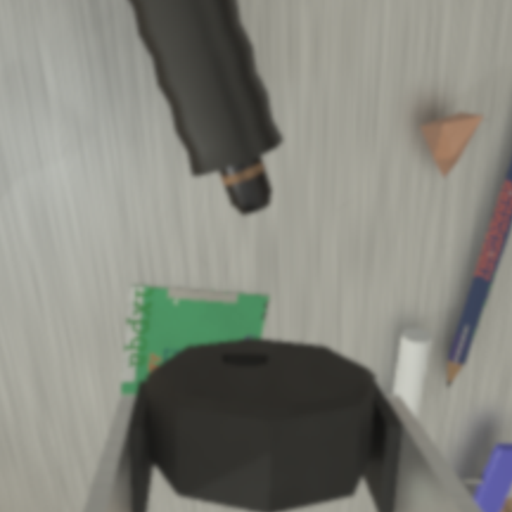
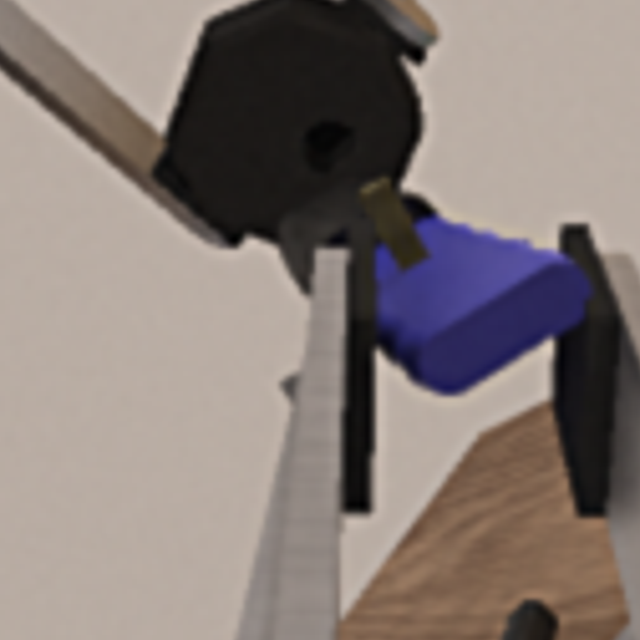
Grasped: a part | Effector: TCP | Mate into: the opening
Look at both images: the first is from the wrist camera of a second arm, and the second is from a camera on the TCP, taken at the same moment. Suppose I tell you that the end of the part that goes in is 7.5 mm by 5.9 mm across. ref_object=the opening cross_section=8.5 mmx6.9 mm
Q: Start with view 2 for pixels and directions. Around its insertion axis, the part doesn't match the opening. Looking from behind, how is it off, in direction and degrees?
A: Clockwise by 18.3°

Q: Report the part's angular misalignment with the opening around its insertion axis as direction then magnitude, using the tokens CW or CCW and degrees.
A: CW 18.3

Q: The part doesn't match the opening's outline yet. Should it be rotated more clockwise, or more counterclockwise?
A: It should be rotated more counterclockwise.

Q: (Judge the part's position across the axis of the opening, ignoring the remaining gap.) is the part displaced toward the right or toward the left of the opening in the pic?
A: toward the right

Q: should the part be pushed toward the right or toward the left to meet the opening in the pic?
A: toward the left

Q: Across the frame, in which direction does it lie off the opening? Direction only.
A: right

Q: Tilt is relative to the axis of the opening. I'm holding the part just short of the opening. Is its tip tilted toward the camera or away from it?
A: Away from the camera.

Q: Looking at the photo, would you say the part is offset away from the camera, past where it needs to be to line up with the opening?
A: Yes

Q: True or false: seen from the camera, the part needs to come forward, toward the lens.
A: True

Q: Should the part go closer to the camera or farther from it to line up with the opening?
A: Closer

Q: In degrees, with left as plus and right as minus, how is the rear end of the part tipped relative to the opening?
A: -8.5°
